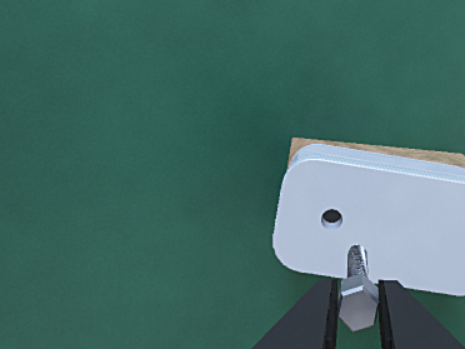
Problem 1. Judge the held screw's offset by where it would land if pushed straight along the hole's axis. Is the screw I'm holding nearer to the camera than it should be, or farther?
It's farther than it should be.

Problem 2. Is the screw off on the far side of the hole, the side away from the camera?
Yes

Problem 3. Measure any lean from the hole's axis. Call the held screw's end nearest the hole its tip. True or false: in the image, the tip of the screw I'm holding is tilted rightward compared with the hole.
True

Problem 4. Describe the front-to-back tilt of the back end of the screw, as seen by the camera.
Leaning toward the camera

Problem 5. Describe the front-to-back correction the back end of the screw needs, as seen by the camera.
Leaning away from the camera

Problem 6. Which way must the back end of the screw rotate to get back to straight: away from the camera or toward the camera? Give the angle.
Away from the camera, 5°

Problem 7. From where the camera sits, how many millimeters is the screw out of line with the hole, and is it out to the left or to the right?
8 mm, to the right

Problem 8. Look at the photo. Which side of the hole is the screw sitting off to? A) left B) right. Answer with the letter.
B
